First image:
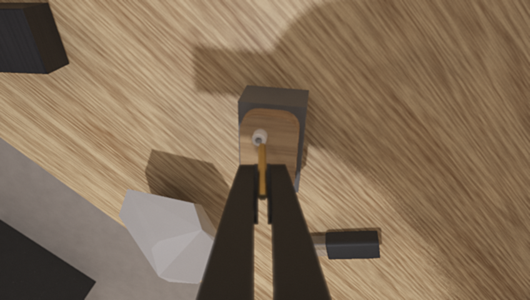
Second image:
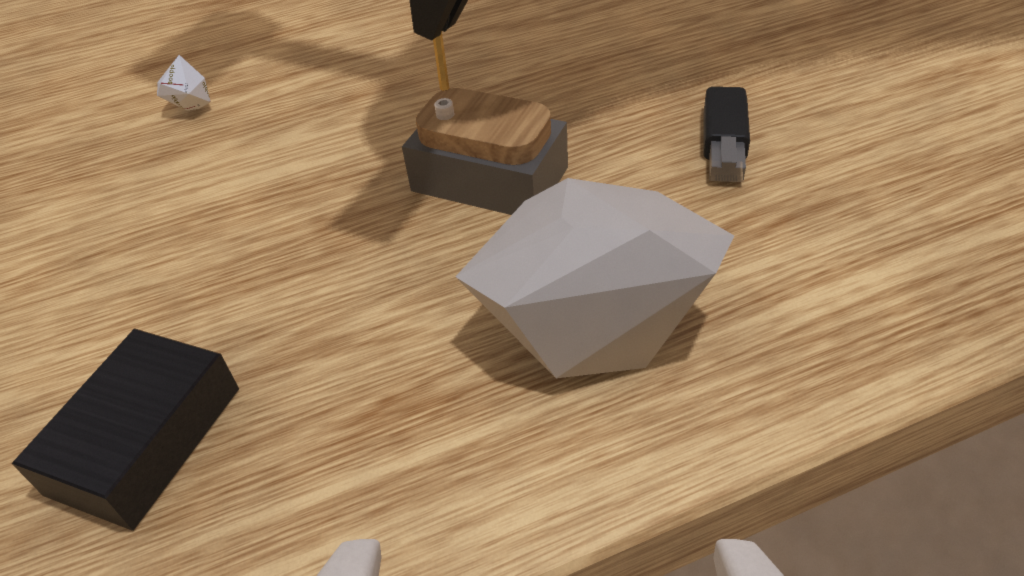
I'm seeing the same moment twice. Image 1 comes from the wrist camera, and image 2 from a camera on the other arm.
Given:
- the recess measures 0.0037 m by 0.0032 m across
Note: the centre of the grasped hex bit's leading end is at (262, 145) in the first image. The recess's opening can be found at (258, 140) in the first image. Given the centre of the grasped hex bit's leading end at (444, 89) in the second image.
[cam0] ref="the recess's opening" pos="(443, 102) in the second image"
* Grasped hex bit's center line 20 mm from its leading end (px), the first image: (262, 170)
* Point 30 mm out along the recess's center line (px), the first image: (244, 182)
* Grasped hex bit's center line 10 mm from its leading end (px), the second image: (440, 60)
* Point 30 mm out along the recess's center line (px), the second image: (430, 21)
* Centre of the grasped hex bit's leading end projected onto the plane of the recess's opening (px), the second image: (446, 99)
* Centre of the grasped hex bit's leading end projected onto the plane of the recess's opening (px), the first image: (263, 141)

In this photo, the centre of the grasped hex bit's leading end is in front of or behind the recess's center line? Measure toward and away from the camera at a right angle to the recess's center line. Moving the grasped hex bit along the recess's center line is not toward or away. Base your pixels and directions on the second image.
Behind

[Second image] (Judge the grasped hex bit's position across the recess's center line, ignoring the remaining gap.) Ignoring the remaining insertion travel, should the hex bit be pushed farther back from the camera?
No.

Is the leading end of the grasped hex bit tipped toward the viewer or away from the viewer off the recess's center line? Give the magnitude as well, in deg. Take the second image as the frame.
11 degrees toward

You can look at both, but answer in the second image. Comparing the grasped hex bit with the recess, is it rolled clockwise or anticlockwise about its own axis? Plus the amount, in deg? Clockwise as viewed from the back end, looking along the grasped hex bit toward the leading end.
Unclear from this view: somewhere between 10 degrees clockwise and 25 degrees anticlockwise. A closer look or another angle would help.
